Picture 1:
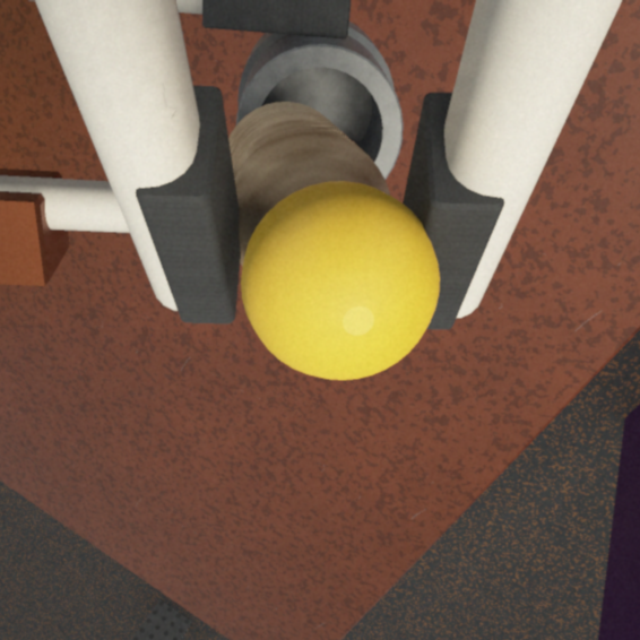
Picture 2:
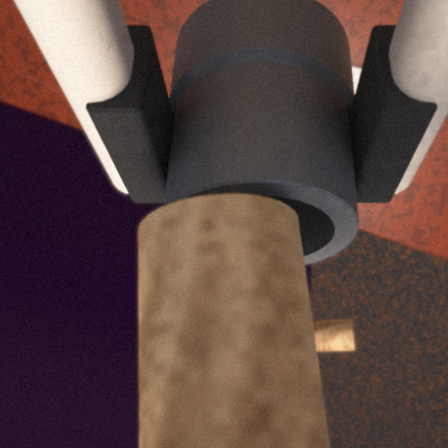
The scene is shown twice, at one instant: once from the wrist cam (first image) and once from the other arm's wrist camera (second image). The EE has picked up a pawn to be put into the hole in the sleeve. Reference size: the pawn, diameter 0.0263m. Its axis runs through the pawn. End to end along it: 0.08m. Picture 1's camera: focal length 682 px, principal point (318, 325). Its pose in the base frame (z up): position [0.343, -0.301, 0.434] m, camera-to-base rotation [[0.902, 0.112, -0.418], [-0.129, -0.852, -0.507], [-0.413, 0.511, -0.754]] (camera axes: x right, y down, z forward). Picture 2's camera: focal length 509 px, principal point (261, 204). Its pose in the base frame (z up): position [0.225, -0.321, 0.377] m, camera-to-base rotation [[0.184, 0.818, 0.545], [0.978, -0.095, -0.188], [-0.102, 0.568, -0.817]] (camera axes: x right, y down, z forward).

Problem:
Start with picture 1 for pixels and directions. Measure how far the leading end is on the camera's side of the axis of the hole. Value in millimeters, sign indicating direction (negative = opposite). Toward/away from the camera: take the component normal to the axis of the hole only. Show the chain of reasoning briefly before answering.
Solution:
Picture 1: leading end at (285, 166), hole at (319, 134)
Picture 2: leading end at (219, 225), hole at (260, 233)
Let g be the gap along the axis, d the offset away from picture 1's camera, and s the offset to the right in picture 1
s ≈ -7.4 mm
In picture 1 it looks 5.8 mm out along the axis: 0.26 g + 0.96 d + 0.09 s = 5.8
In picture 2 it looks -1.1 mm out along the axis: 0.9 g + 0.05 d + 0.44 s = -1.1
Solving: g = 2.1 mm, d = 6.2 mm
Answer: -6.2

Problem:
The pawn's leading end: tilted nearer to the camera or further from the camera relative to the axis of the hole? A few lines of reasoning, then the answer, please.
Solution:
Leading end at (285, 166)
50 mm back along its center line: (318, 236)
If it were straight, that would be at (280, 270)
The difference has a component of 31.8 px nearer to the camera
At about 6.25 px/mm, that's 31.8 / 6.25 = 5.1 mm
Its back end leans asin(5.1 / 50) = 6° that way, so its leading end points further from the camera
Answer: further

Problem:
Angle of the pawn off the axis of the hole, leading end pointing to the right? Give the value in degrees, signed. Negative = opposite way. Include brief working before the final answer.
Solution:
Leading end at (285, 166)
50 mm back along its center line: (318, 236)
If it were straight, that would be at (280, 270)
The difference has a component of 38.6 px to the right
At about 6.83 px/mm, that's 38.6 / 6.83 = 5.7 mm
Its back end leans asin(5.7 / 50) = 7° that way, so its leading end points to the left
Answer: -7
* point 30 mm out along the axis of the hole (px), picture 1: (324, 180)
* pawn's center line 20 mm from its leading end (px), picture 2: (228, 349)
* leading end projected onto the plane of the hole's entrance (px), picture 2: (219, 214)
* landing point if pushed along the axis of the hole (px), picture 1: (285, 163)

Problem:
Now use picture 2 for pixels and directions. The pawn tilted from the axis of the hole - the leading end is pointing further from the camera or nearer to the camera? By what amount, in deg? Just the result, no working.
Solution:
6° nearer

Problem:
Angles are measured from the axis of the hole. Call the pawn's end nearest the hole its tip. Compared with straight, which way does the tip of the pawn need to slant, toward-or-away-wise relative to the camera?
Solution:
Away from the camera
